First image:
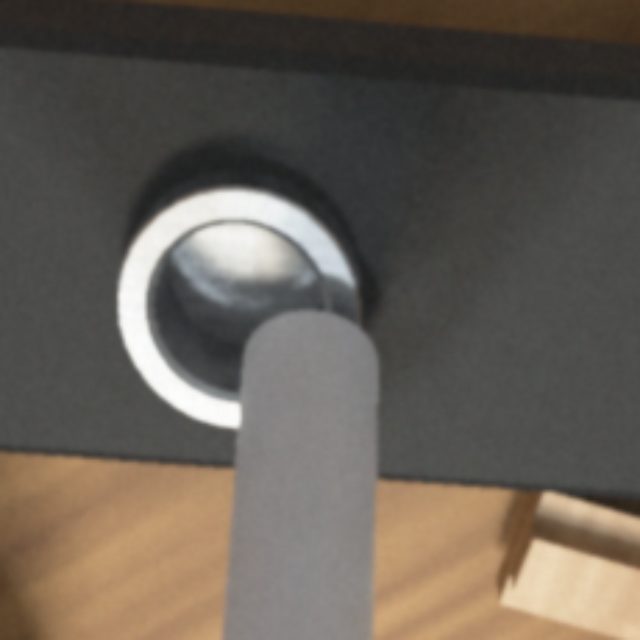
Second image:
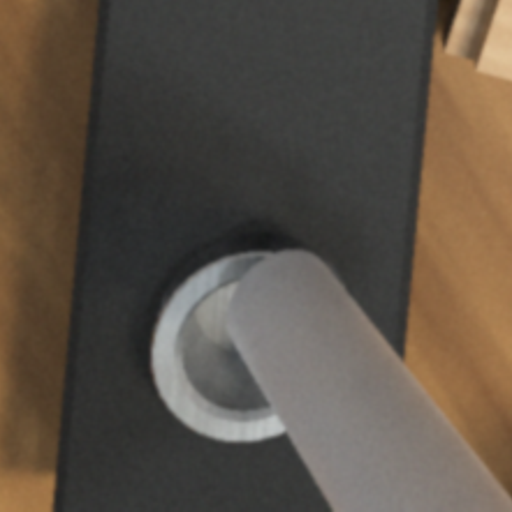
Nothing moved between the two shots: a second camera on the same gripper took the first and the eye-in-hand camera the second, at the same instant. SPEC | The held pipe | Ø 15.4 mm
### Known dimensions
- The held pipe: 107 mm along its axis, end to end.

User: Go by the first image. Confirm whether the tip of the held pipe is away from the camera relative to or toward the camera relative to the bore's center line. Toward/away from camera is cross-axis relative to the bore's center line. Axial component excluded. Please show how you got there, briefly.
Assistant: The first image: tip at (311, 364), bore at (238, 314)
The second image: tip at (280, 304), bore at (251, 348)
Let g be the gap along the axis, d the offset away from the first image's camera, and s the offset to the right in the first image
s ≈ 9.0 mm
In the first image it looks 3.3 mm out along the axis: 0.35 g + 0.94 d - 0.06 s = 3.3
In the second image it looks -5.7 mm out along the axis: 0.48 g + 0.08 d - 0.87 s = -5.7
Solving: g = 4.0 mm, d = 2.6 mm
Final answer: Away
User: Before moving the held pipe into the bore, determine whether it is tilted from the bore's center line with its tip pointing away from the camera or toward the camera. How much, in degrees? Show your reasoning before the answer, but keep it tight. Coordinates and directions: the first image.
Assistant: If it were straight, the held pipe would be seen about 21° from end-on
It's seen about 42° from end-on
Its back end leans 42 - 21 = 21° away from the camera, so its tip points toward the camera
Final answer: 21° toward
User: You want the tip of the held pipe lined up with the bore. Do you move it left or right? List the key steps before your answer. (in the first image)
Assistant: Tip at (311, 364), bore at (238, 314)
Gap along the axis ≈ 4.1 mm
Pushed straight in, it lands at (312, 351)
Its miss has a component of 78.8 px right
Scale that way ≈ 8.72 px/mm
Offset = 78.8 / 8.72 = 9.0 mm
Final answer: Left
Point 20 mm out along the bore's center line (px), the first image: (224, 381)
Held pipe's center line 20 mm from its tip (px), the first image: (304, 492)
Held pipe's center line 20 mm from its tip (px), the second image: (329, 373)
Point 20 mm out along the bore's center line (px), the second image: (240, 431)
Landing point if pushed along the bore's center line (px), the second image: (282, 289)
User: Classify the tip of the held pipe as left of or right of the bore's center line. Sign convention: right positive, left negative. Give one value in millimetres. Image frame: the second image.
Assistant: 3.5
